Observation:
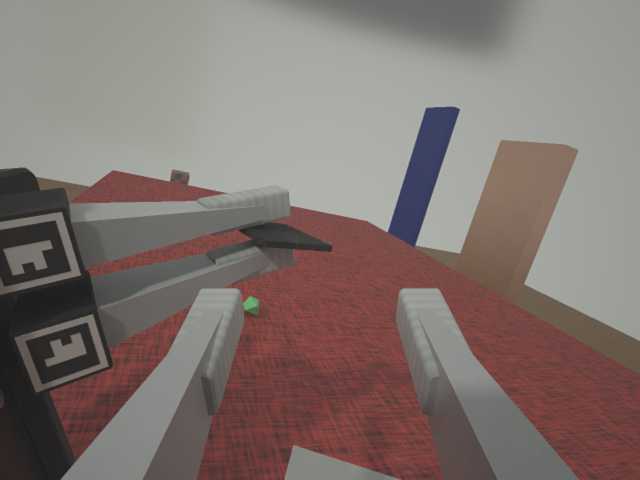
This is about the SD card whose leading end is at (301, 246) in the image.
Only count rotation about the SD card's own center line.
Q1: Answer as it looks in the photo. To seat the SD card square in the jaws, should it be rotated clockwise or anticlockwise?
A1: Anticlockwise

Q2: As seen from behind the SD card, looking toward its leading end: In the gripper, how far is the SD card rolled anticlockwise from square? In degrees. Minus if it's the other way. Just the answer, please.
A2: 18

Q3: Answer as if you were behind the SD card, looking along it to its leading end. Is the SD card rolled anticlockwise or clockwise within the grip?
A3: Anticlockwise

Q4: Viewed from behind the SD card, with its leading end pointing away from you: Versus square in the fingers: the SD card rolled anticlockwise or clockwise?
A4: Anticlockwise

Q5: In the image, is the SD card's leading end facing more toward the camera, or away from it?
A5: Toward
